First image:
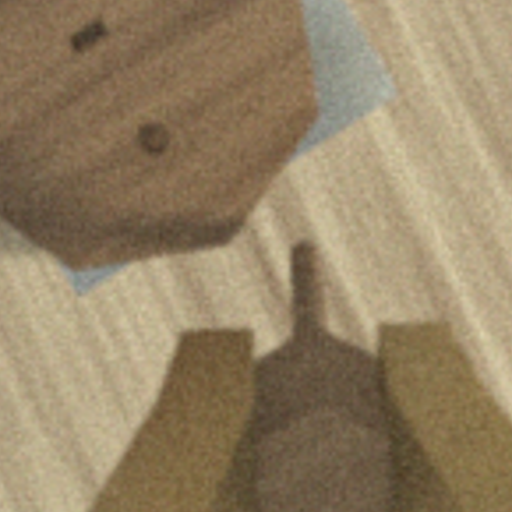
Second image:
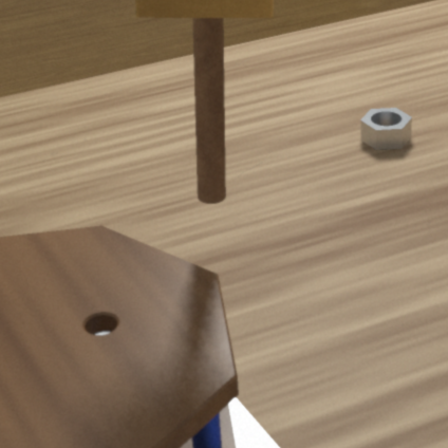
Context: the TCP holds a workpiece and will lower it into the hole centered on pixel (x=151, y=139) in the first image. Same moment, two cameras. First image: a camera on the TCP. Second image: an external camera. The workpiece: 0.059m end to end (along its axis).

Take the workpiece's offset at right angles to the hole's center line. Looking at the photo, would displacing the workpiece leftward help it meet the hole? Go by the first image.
Yes
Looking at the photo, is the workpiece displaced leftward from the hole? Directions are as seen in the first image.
No
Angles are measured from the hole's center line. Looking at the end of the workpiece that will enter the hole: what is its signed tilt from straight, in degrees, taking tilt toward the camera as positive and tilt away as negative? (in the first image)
2°
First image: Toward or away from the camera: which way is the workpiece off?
Away from the camera
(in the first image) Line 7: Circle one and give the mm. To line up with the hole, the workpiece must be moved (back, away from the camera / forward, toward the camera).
Forward, toward the camera, 14.0 mm
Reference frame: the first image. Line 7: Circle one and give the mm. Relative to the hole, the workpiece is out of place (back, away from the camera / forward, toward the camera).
Back, away from the camera, 14.0 mm
